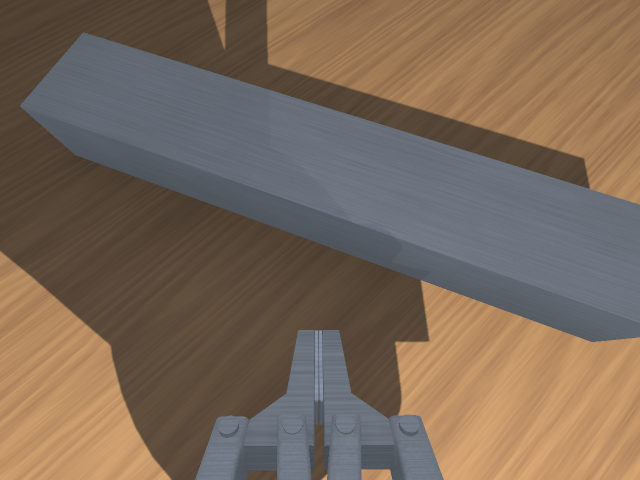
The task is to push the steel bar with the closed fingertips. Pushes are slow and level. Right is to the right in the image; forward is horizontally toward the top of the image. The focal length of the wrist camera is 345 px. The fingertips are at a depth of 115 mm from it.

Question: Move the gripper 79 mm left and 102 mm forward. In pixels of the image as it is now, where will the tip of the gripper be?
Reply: [138, 98]

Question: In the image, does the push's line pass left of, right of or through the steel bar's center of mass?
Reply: Left of it

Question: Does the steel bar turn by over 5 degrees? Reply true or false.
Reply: true

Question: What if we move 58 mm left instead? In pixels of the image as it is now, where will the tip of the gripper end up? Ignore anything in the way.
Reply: [144, 341]

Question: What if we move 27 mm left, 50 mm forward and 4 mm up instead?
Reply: [245, 200]
